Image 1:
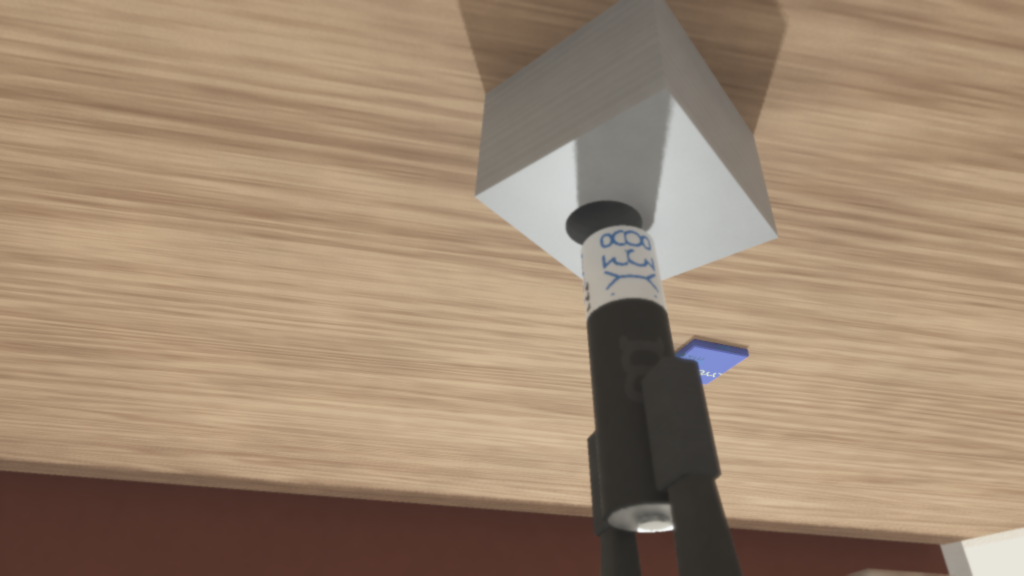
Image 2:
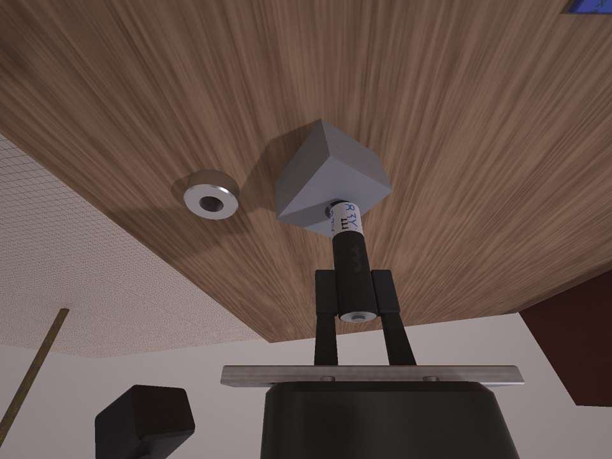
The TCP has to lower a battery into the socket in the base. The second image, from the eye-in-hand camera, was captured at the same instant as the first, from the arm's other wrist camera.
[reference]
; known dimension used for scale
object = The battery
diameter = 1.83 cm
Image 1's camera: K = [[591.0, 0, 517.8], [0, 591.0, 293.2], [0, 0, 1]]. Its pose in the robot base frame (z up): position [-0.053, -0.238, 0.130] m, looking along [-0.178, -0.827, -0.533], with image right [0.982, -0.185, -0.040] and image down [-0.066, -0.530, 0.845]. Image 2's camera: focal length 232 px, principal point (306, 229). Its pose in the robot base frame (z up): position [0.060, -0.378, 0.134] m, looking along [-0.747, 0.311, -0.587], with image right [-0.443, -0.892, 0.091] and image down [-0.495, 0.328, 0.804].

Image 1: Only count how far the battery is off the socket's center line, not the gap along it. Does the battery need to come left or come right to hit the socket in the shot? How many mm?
Left, 3.1 mm
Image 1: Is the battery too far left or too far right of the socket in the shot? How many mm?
Right, 3.1 mm
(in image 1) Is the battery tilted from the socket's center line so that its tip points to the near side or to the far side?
far side
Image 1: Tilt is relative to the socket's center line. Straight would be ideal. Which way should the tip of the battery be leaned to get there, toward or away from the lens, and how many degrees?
Toward the lens, 4°
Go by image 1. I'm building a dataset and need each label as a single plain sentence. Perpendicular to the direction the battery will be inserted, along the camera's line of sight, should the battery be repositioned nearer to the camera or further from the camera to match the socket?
It should be repositioned nearer to the camera.
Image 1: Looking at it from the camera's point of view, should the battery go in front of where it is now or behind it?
front
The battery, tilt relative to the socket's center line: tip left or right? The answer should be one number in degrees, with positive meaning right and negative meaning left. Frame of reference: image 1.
-3
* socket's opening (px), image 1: (603, 225)
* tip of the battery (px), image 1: (617, 249)
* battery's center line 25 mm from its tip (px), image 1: (628, 334)
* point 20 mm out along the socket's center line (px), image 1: (606, 293)
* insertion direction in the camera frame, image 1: [0.04, -0.85, 0.53]
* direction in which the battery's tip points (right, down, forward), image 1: [0.00, -0.80, 0.60]
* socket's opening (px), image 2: (339, 210)
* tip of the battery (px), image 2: (344, 211)
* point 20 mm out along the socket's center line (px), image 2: (344, 235)
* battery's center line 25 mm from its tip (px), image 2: (348, 244)
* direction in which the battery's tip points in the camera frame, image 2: [0.00, -0.80, 0.60]
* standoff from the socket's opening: 5.1 mm
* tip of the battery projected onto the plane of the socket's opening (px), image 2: (342, 205)
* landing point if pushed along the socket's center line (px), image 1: (616, 233)
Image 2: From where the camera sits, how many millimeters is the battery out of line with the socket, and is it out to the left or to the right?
3.0 mm, to the right
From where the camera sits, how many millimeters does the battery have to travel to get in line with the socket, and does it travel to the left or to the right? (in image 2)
3.0 mm, to the left
